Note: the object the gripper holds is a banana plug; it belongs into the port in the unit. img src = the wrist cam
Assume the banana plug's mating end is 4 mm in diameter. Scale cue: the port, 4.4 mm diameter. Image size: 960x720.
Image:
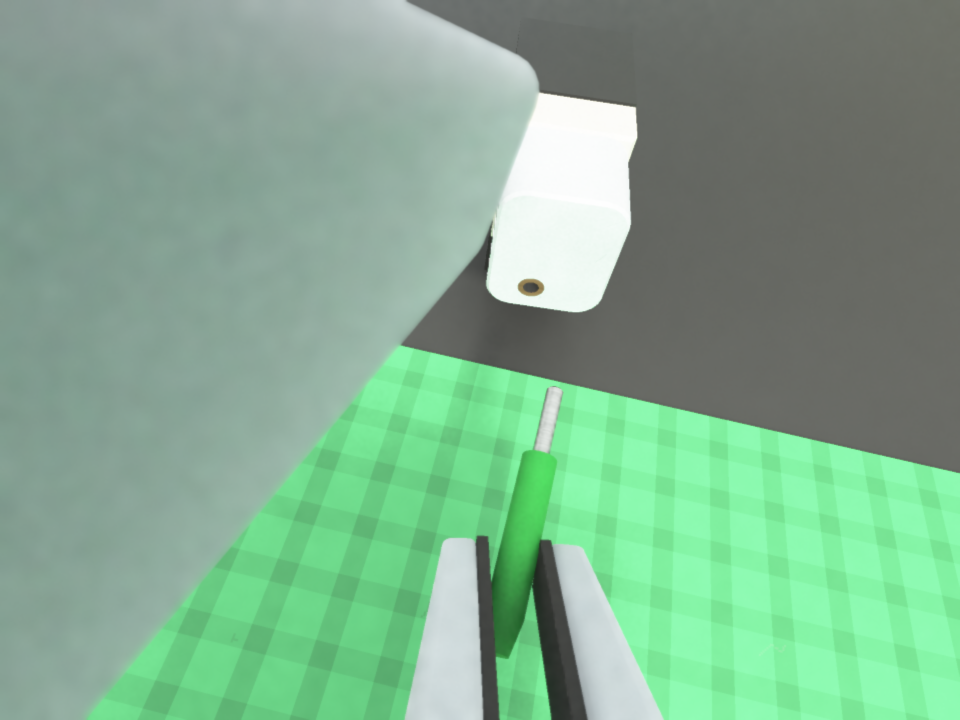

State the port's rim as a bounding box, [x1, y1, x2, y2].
[522, 282, 538, 292]
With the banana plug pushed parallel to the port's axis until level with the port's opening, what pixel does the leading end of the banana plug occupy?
(560, 277)
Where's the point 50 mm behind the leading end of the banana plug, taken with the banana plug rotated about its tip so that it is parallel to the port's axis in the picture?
(545, 613)
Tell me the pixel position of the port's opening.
(530, 287)
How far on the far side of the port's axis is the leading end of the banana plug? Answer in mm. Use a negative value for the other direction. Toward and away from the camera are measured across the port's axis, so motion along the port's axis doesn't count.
-4.7
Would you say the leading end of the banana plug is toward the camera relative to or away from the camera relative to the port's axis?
toward
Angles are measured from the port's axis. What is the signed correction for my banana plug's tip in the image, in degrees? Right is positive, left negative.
-9°
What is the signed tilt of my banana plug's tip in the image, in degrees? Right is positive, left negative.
9°
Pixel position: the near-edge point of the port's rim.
(531, 282)
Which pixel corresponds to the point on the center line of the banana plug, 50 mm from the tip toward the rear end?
(505, 608)
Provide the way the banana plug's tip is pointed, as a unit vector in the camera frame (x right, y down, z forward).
[0.26, -0.81, 0.52]
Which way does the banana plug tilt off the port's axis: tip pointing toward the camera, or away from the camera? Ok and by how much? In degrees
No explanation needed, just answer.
toward, 2°
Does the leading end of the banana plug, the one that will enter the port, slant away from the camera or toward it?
toward
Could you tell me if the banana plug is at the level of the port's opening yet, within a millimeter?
no
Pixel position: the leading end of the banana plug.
(555, 389)
